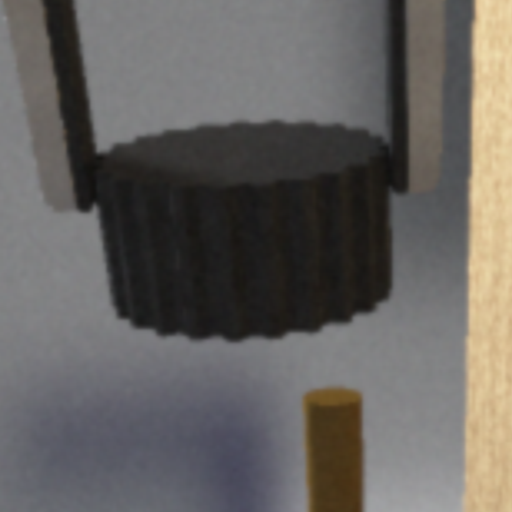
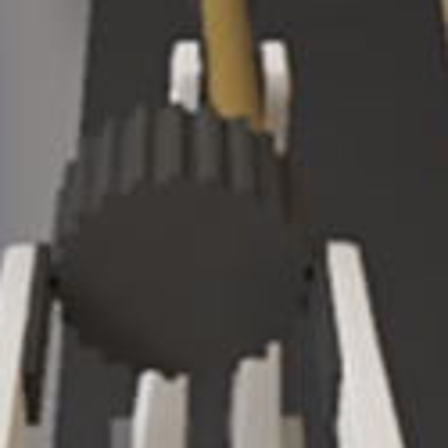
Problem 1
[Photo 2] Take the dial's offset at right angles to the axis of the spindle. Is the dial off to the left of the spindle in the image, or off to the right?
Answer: It's off to the left.
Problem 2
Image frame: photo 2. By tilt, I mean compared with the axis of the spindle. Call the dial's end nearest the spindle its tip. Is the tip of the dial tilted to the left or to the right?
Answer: The tip is tilted to the right.
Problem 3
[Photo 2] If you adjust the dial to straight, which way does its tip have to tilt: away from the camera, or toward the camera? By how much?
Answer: Away from the camera, 5.1 degrees
